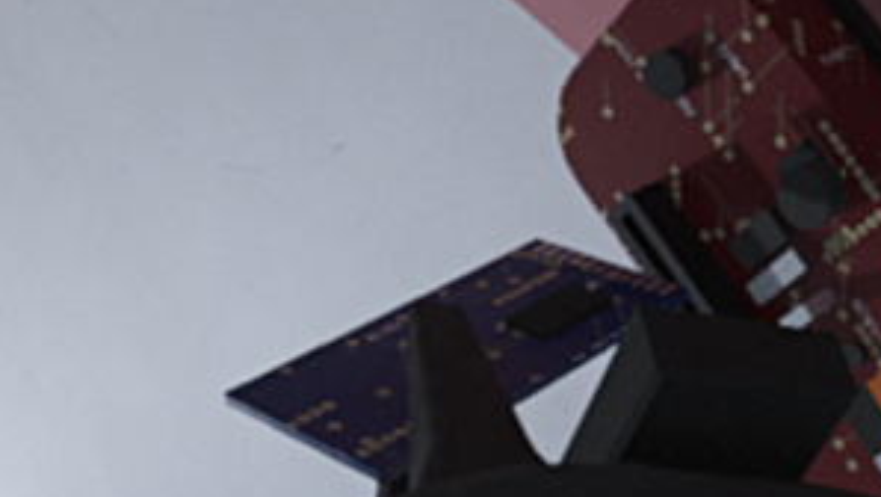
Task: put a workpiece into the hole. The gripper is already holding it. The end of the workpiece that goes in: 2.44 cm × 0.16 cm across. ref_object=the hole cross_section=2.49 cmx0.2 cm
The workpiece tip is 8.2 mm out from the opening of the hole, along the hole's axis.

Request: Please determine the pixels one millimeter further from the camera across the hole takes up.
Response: 5.5

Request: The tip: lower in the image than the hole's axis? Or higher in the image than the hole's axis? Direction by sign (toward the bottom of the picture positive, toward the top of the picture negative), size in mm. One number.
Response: -7.2

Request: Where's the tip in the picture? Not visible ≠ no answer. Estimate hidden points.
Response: [611, 267]

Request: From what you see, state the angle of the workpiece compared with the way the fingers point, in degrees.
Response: 51

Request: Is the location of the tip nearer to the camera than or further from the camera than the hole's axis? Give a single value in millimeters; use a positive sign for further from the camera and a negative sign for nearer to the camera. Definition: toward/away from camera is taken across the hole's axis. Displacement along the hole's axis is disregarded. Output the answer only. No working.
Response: 0.8

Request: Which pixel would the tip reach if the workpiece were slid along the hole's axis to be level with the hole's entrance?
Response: [648, 247]

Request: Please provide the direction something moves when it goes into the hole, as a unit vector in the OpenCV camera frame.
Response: [0.82, -0.38, 0.43]

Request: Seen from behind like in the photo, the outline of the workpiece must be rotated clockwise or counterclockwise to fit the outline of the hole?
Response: clockwise

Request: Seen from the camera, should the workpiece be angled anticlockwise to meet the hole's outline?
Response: No

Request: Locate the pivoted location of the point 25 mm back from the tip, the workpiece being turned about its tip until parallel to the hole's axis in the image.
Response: [481, 336]

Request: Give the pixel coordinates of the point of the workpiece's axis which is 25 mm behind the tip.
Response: [487, 335]

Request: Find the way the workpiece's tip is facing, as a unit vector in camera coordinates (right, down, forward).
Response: [0.80, -0.37, 0.46]

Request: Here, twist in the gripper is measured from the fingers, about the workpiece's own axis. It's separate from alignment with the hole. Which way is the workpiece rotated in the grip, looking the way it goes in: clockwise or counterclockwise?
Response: counterclockwise

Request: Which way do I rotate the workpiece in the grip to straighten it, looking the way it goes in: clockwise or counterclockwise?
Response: clockwise

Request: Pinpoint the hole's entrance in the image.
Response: [678, 293]

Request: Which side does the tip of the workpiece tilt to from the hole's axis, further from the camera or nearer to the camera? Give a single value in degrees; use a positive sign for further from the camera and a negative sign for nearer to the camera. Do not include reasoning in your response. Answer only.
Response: 2

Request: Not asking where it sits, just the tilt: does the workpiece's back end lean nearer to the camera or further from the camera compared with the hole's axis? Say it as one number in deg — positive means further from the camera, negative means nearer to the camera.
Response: -2

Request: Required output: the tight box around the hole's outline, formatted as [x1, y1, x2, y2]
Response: [620, 212, 736, 374]
